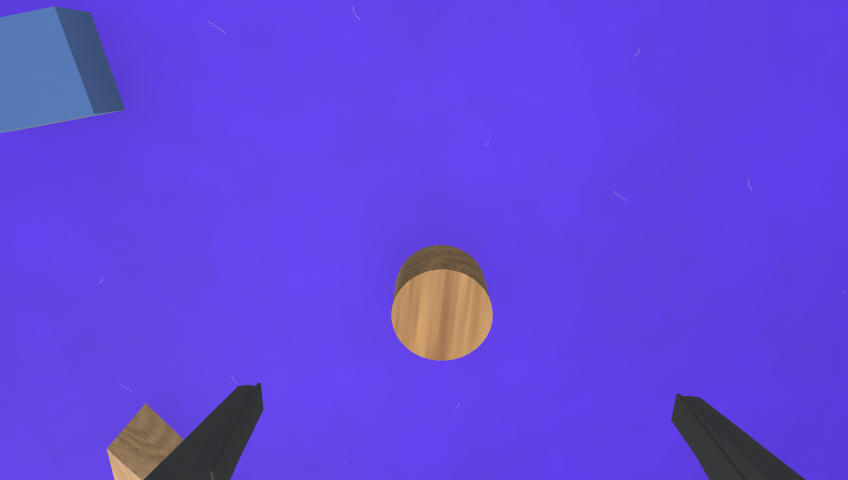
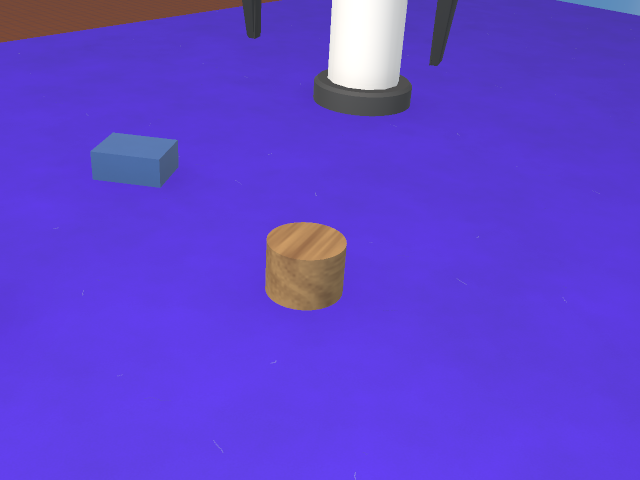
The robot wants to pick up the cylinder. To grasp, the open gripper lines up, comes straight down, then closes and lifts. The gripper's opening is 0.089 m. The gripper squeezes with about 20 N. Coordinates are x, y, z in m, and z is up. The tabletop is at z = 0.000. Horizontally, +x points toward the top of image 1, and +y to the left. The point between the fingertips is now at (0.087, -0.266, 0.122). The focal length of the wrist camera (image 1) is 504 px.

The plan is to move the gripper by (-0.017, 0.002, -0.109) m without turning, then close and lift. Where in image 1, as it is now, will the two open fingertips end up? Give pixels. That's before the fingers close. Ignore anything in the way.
(341, 274) and (547, 279)

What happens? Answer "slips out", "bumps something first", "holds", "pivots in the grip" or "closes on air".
holds
